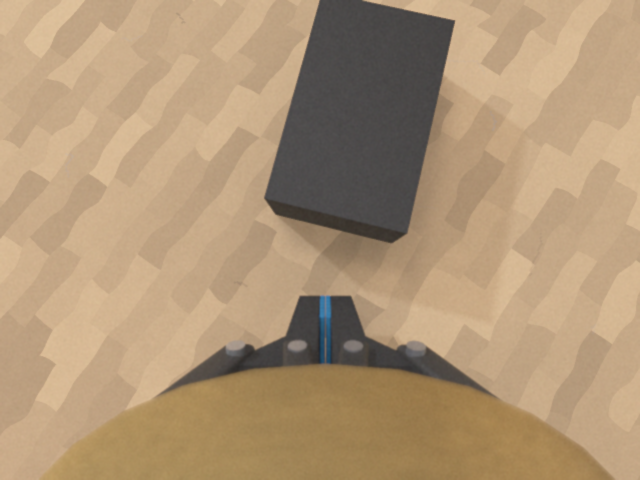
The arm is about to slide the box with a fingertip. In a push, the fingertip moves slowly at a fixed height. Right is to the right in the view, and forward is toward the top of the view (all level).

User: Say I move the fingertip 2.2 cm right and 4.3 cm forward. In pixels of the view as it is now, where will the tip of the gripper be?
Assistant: (384, 205)

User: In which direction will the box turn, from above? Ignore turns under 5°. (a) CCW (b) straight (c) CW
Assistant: a

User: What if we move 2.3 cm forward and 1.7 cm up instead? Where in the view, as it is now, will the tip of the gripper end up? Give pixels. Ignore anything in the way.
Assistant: (325, 256)

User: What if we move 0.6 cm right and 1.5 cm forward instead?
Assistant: (340, 280)

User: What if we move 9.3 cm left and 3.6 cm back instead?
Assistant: (56, 429)
